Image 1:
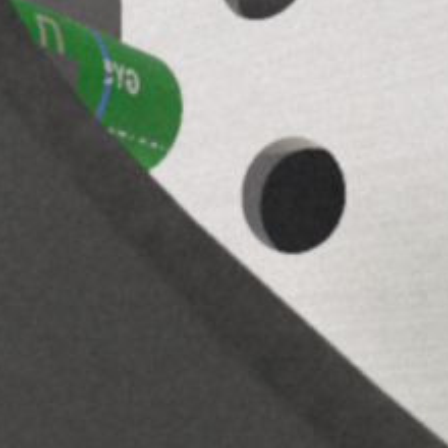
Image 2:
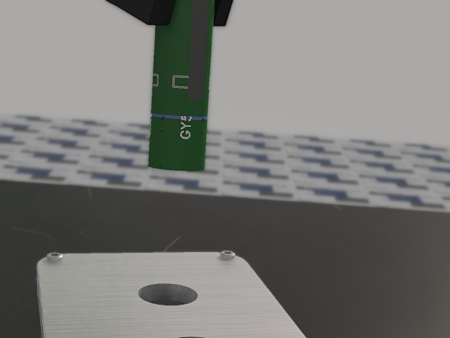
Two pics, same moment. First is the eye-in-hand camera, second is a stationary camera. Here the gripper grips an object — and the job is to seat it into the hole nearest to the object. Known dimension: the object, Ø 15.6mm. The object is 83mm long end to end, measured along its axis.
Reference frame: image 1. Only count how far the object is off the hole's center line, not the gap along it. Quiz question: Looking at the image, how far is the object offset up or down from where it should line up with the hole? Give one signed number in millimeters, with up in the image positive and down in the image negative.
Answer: -1 mm

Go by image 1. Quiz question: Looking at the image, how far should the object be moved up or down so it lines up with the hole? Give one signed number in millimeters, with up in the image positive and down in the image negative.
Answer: +1 mm

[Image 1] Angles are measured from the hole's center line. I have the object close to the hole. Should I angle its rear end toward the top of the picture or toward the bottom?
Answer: Top

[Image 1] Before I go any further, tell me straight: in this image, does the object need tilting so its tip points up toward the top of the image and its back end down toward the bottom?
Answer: No

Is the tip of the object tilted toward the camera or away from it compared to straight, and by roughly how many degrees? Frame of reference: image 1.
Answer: Away from the camera, 3°

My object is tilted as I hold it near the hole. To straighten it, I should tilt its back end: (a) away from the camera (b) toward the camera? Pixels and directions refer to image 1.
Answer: a

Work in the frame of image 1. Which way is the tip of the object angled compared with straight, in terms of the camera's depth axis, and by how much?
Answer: Away from the camera, 3°
